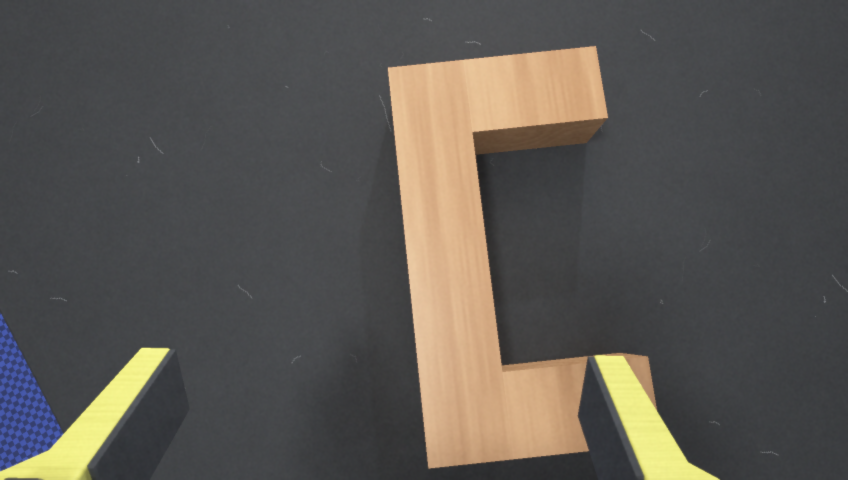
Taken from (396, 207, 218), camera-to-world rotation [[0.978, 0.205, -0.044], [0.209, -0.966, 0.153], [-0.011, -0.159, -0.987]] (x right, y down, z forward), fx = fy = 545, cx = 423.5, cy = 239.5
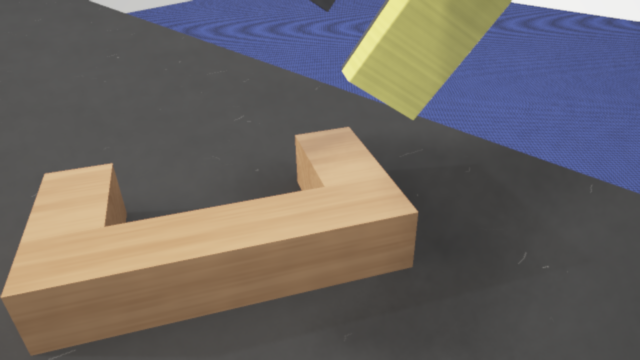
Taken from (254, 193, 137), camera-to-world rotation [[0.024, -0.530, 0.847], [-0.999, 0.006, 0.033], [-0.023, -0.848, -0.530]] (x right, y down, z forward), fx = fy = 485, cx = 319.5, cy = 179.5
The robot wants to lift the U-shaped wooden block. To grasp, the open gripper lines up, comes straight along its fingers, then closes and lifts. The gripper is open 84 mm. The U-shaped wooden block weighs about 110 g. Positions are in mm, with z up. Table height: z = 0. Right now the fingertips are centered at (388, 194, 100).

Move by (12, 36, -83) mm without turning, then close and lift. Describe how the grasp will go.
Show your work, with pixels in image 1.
Open fingertips: (342, 267) and (569, 270)
Their height above the table: 17 mm
Way in: clear.
The fingers overlap it by 19 mm from their tips.
Width at the pads: 30 mm
Once gripped, the pads press on it head-on.
Weight: about 110 g
Center of mass: (488, 252)
The pads can hold that.
Answer: It's held firmly, and lifts cleanly.

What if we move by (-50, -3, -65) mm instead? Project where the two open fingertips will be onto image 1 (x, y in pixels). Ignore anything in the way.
(124, 338) and (377, 343)

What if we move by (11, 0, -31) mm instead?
(276, 377) and (592, 383)
